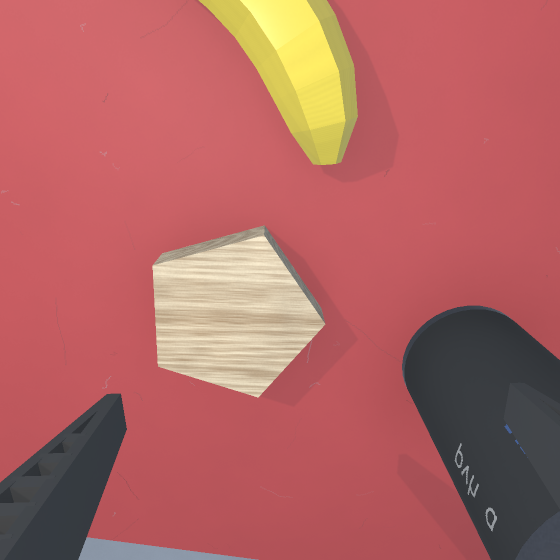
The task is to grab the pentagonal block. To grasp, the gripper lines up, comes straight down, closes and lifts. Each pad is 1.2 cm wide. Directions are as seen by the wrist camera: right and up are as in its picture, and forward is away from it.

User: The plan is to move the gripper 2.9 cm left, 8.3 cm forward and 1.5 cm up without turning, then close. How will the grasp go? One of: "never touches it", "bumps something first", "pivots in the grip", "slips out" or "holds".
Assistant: never touches it

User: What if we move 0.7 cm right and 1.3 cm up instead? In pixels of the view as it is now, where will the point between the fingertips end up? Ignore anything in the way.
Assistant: (342, 357)

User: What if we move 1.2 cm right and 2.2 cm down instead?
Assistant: (358, 485)

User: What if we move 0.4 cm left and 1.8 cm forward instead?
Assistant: (297, 390)

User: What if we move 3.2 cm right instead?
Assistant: (432, 406)
